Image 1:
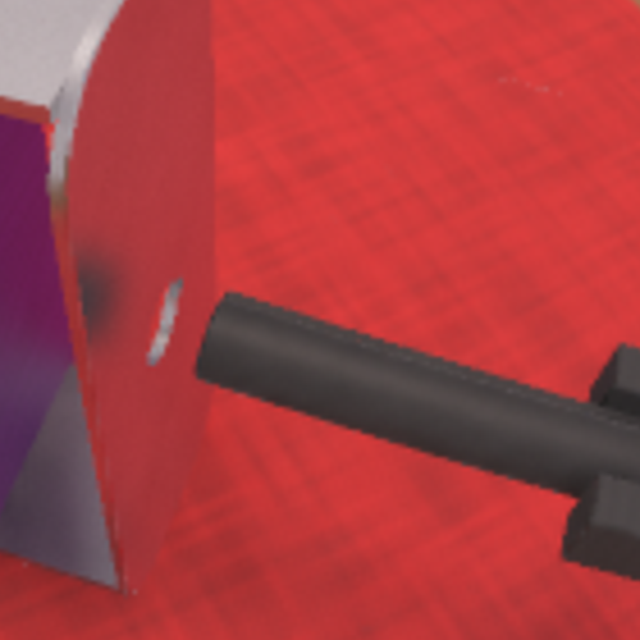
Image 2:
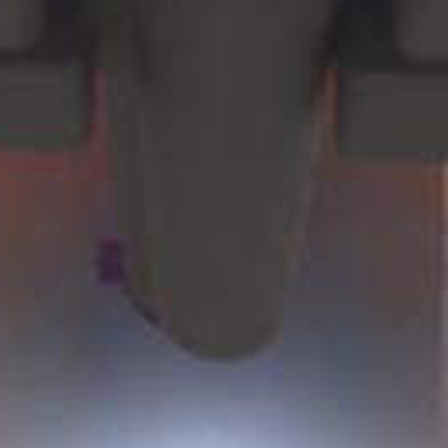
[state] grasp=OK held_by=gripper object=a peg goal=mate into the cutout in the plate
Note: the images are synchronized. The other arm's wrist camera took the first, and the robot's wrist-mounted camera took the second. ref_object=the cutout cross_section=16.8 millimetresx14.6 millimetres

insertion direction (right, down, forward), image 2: [0.02, 0.28, 0.96]
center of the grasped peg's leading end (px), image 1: x=207, y=337
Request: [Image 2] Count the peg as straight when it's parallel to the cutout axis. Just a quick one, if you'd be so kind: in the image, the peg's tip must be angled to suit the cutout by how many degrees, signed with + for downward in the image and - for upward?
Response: -6°
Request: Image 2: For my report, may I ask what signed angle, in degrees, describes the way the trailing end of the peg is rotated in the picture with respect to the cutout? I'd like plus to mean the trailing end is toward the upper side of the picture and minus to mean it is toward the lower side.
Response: +6°
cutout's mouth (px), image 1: x=162, y=323
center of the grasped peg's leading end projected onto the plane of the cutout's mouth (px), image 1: x=154, y=323
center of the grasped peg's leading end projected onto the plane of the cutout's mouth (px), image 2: x=221, y=309
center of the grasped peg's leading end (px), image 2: x=221, y=294
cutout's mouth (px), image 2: x=189, y=264
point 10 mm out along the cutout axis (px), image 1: x=220, y=339
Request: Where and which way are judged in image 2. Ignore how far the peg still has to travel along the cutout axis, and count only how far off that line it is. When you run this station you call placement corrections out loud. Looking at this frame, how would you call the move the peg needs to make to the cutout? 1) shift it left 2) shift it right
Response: 1
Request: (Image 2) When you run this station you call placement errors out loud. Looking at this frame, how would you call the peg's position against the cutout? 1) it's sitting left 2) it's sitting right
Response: 2
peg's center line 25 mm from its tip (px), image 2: x=225, y=216
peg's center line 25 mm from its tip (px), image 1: x=358, y=387
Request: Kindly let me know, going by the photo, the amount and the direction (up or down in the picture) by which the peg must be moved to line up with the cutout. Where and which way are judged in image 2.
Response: Up, 4.7 mm
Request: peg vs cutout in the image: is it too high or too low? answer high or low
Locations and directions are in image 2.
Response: low
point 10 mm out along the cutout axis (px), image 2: x=188, y=246
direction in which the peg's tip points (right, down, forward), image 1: [-0.94, -0.30, 0.14]
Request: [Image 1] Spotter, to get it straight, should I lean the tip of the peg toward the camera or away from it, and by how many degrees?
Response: Away from the camera, 5°
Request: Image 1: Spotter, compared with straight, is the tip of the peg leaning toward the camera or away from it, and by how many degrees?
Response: Toward the camera, 5°
